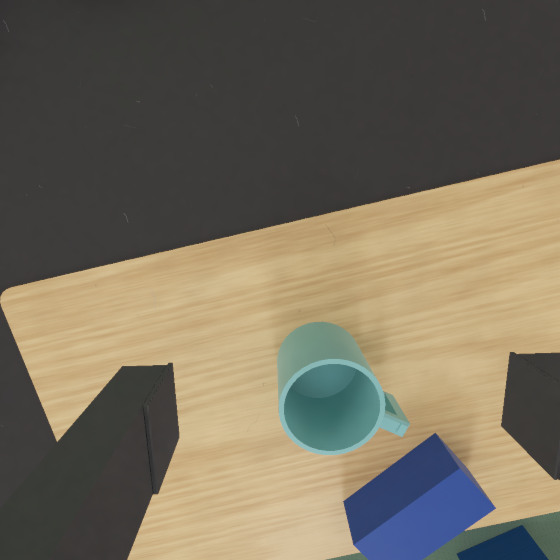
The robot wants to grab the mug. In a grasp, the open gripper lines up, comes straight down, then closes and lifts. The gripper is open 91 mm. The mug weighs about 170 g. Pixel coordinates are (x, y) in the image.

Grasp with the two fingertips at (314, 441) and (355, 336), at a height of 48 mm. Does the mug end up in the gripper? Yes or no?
Yes
